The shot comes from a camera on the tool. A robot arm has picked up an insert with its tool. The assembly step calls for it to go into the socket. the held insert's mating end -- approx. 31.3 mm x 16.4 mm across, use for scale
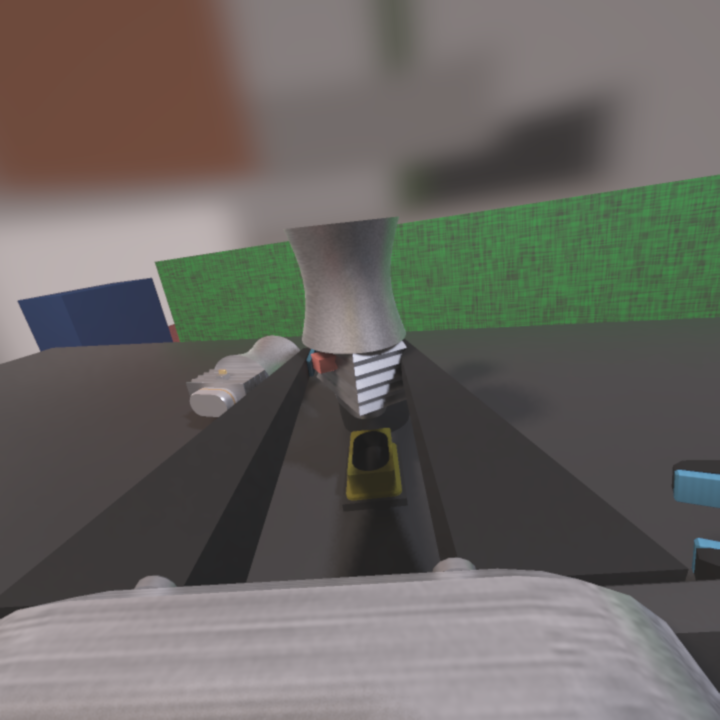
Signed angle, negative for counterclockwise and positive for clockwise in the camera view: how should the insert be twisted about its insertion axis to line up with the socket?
28°
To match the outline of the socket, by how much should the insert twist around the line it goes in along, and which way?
Clockwise, 28°.
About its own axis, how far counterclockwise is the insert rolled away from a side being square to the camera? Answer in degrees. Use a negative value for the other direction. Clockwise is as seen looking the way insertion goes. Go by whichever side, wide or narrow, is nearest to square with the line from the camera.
+24
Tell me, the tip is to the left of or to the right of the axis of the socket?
left
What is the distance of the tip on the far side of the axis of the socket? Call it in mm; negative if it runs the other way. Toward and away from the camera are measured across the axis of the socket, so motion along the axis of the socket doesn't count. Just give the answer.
+7.1
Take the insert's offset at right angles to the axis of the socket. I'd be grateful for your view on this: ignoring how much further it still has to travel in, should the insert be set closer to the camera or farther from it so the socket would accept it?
closer
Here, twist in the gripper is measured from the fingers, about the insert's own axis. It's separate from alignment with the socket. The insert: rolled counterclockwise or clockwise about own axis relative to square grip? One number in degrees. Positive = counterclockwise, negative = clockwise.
+28
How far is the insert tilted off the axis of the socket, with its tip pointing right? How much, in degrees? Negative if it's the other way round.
-2
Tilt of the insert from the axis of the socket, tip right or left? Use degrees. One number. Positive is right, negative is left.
-2
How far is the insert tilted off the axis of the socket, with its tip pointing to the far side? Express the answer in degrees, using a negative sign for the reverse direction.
+2
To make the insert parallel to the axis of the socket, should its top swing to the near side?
no
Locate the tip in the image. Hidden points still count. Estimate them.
(360, 403)
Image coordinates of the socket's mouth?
(370, 449)
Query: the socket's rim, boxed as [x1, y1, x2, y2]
[351, 431, 389, 470]
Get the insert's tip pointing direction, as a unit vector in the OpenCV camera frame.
[0.10, 0.93, 0.36]
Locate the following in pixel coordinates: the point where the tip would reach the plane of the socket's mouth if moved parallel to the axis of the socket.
(366, 441)
